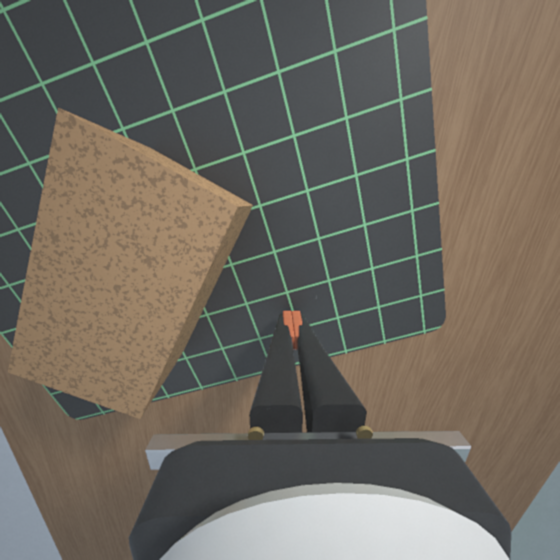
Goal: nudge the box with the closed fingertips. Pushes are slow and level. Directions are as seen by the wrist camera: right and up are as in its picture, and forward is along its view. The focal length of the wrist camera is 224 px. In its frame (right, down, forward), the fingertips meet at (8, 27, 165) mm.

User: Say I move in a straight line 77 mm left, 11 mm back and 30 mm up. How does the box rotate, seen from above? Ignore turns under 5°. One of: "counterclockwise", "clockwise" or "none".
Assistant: none
